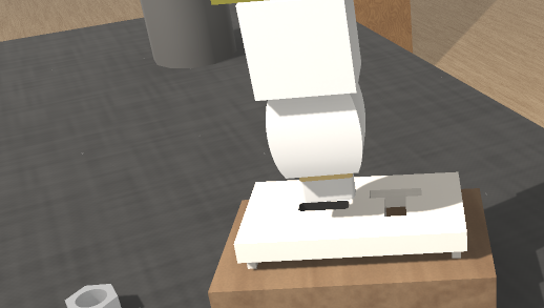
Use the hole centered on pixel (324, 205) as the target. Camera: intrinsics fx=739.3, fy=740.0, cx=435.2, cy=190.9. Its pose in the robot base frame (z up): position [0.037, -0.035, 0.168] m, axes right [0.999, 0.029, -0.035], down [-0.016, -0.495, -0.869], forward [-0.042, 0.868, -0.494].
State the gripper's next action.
Swing the held part's top 2 deg right, pivoting on its tip. Shift the held part 0.0025 m left and 0.0110 m to the far side. Then guide it straight in.
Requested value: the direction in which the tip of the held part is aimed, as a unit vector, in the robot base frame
[0.04, -0.01, -1.00]
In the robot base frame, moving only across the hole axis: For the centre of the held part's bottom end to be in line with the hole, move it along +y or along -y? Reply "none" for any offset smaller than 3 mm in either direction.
+y
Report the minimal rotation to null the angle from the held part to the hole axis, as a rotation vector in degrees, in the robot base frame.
[0, 2, 0]
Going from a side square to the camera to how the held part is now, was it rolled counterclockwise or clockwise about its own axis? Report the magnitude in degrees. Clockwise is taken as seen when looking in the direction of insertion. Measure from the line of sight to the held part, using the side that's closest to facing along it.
10 deg clockwise
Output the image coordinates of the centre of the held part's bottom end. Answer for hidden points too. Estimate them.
(330, 197)
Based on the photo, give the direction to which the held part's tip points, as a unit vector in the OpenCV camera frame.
[0.07, 0.87, 0.49]
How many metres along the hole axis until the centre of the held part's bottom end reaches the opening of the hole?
0.0094 m
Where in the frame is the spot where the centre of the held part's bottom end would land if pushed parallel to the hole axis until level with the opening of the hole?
(332, 220)
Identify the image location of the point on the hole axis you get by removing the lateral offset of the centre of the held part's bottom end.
(321, 182)
